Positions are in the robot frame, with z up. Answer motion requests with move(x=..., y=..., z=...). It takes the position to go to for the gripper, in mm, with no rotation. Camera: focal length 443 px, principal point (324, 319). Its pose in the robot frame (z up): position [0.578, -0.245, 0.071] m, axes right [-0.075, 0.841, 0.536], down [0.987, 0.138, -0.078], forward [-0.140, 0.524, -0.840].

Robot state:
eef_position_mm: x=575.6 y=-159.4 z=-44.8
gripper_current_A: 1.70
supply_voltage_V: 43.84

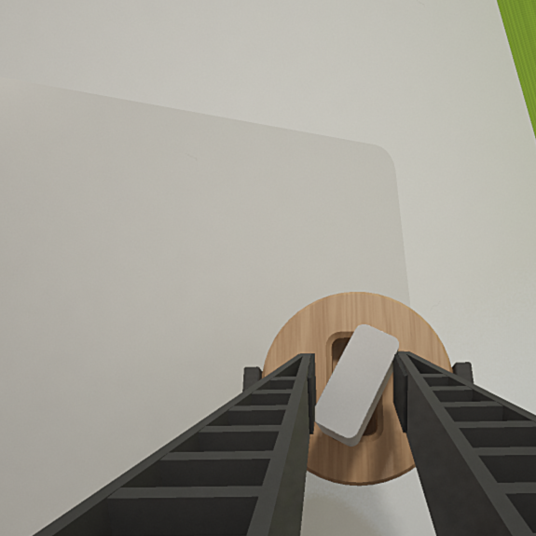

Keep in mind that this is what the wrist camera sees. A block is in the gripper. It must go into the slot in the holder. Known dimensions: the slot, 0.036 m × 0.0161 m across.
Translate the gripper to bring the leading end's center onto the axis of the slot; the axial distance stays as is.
move(x=572.2, y=-160.6, z=-46.0)

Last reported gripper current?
1.70 A
